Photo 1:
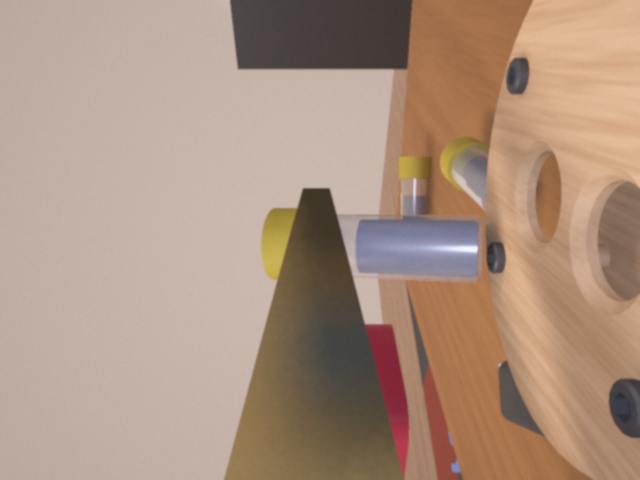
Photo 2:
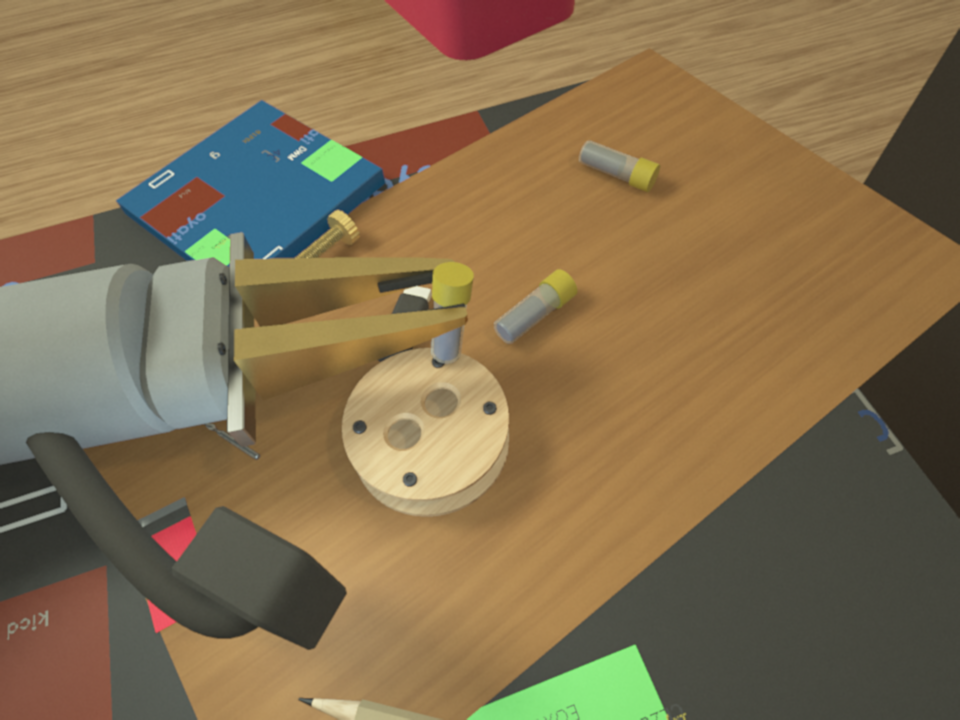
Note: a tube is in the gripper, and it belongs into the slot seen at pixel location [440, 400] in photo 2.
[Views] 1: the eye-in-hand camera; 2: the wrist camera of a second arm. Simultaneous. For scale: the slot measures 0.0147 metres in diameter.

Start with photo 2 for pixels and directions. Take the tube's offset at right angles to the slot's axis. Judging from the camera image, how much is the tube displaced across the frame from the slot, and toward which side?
6 mm toward the right
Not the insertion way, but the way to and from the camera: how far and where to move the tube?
22 mm closer to the camera
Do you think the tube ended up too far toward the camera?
No
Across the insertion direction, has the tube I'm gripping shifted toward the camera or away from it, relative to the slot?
It has shifted away from the camera.
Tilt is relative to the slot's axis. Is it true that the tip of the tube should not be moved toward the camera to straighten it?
Yes
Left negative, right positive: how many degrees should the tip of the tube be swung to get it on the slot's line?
12°
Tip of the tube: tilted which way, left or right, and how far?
12° to the left
